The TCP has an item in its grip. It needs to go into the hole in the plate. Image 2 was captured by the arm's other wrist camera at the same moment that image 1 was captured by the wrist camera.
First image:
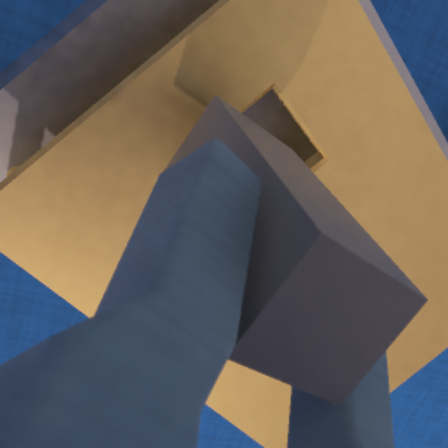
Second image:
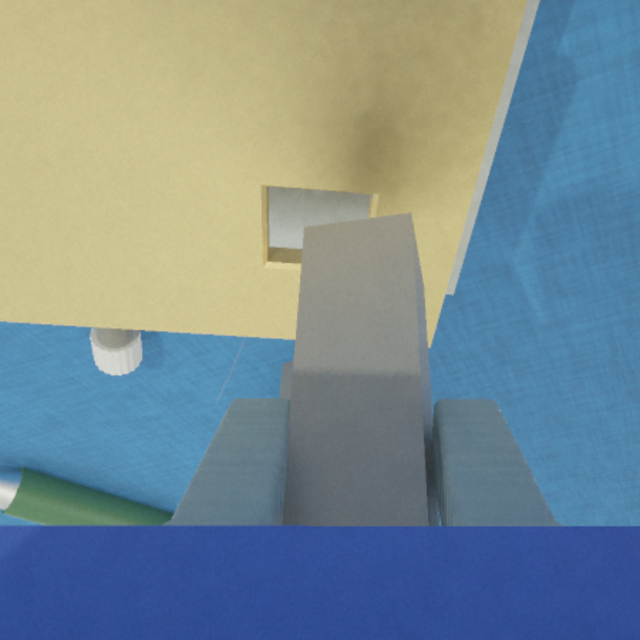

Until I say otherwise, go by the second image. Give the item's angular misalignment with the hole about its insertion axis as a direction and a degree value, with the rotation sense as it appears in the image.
anticlockwise 16 deg

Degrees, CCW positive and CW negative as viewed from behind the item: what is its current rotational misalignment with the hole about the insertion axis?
16°

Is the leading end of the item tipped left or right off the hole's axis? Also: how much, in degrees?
0 degrees

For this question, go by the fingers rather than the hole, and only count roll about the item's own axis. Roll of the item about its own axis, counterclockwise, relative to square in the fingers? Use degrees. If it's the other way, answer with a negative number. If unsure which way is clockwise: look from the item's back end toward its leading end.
11

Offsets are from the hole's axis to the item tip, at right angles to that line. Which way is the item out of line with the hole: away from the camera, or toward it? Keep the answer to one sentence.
It is out of line toward the camera.

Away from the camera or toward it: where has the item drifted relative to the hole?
Toward it
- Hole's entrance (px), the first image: (265, 154)
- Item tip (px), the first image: (228, 162)
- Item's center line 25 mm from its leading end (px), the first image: (267, 224)
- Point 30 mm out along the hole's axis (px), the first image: (316, 219)
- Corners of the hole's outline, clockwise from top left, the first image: (200, 149), (274, 88), (325, 159), (257, 213)
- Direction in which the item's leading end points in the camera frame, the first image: [-0.37, -0.51, 0.77]
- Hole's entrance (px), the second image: (317, 232)
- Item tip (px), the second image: (366, 258)
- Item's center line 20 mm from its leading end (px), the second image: (366, 362)
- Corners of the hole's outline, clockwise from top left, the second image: (265, 189), (373, 197), (363, 271), (267, 264)
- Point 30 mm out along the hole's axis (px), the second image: (308, 378)
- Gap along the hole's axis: 10.8 mm
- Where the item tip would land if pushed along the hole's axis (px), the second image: (367, 210)
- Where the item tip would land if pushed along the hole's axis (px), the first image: (215, 142)

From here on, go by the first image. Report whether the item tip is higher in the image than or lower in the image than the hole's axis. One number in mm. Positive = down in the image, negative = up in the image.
-3.5

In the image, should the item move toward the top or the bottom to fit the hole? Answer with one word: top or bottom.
bottom

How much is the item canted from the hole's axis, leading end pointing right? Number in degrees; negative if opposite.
0

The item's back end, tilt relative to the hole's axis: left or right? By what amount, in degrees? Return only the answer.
0 degrees
